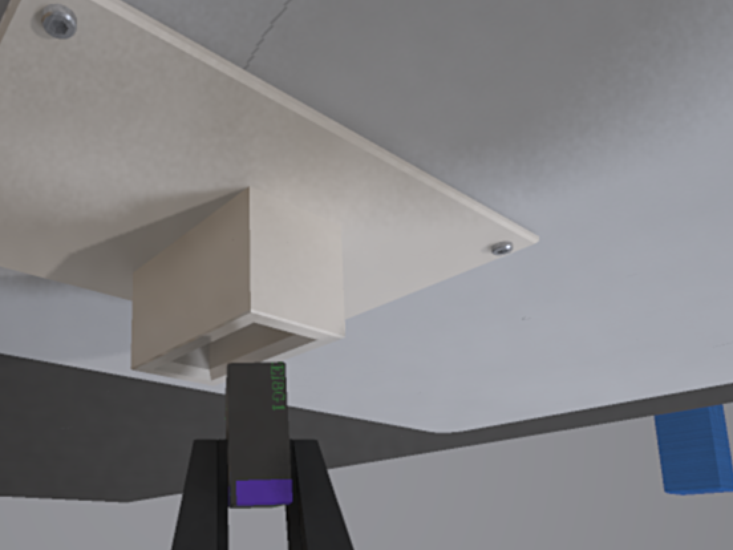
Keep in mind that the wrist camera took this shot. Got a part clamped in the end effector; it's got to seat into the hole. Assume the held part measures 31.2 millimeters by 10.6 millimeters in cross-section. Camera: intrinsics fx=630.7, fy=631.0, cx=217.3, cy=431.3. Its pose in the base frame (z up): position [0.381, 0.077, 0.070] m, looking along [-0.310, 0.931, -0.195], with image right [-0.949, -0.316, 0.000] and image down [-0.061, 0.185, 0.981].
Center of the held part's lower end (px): (251, 380)
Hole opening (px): (229, 355)
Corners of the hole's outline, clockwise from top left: (164, 368), (255, 327), (303, 340), (209, 377)
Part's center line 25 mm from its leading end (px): (256, 504)
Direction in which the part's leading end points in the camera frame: [-0.03, -0.99, 0.14]
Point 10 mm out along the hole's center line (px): (229, 400)
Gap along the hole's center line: 7 mm
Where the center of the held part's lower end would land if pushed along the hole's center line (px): (251, 345)
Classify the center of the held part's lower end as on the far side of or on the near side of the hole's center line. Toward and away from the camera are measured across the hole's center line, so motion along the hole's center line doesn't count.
Near side
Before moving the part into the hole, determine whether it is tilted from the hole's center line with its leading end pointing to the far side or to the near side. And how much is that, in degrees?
Near side, 3°
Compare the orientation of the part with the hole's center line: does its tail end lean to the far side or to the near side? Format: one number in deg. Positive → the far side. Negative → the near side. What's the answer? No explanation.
3
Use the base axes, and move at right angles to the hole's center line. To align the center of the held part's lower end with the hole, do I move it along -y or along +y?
+y
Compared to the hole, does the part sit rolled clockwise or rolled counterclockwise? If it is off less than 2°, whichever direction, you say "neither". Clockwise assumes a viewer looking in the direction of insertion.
Counterclockwise
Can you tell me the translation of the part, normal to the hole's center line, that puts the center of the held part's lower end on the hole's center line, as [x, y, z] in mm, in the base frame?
[2.1, 7.5, 0.0]
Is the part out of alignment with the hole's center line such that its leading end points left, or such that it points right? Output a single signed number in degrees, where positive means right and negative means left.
-2
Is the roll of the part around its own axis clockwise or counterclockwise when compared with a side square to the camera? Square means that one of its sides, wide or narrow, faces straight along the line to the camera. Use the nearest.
Clockwise
